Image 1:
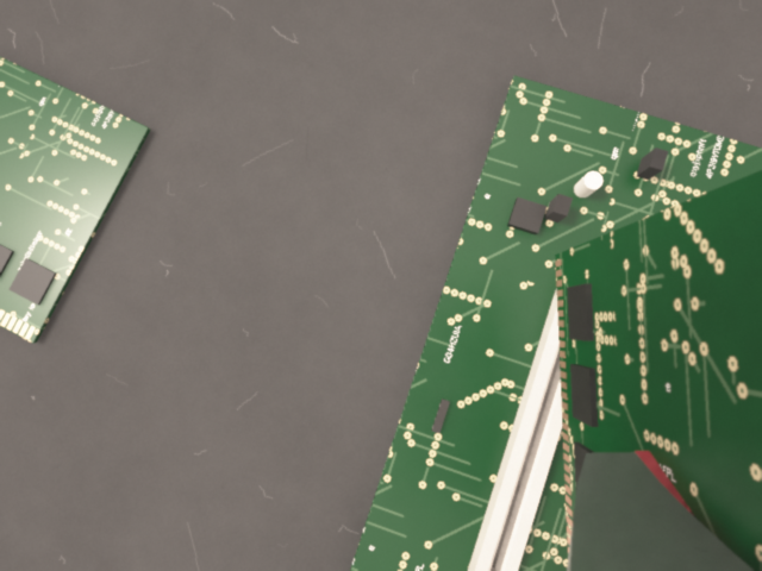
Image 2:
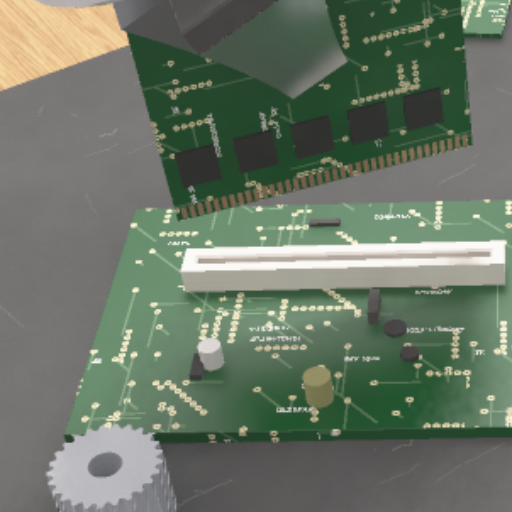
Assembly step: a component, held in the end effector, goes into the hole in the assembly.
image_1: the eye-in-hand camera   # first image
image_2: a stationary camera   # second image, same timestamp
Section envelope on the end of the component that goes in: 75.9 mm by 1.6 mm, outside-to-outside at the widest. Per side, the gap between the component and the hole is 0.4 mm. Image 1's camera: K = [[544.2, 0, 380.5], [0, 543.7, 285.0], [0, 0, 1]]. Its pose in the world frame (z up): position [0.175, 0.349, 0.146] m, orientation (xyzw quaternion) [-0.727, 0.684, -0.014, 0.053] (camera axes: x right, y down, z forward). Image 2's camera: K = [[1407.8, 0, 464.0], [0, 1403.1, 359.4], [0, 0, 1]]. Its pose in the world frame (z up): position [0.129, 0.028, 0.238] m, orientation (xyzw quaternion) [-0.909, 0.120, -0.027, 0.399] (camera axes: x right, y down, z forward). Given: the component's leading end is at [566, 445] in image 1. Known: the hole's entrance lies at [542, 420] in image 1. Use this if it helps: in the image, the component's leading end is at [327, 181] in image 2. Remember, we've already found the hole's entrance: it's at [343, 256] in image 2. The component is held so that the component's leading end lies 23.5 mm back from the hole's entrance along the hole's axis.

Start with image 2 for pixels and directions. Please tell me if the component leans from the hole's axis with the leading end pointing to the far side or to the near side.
far side

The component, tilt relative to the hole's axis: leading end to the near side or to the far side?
far side

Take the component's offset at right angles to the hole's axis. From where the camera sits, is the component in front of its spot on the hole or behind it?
behind

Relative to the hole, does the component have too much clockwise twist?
No.

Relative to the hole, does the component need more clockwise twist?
Yes.
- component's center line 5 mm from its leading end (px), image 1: [575, 451]
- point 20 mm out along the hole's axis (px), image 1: [566, 435]
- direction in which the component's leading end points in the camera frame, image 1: [0.03, 0.06, 1.00]
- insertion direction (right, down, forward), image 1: [0.05, 0.10, 0.99]
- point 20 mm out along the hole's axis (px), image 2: [334, 193]
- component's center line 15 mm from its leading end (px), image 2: [319, 131]
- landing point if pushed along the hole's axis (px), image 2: [337, 255]
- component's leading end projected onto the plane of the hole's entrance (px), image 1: [538, 426]

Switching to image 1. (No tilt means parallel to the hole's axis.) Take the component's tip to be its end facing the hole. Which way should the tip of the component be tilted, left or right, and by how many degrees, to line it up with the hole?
Right, 2 degrees

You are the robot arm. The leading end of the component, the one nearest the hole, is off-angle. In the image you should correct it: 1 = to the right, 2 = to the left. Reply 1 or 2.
1
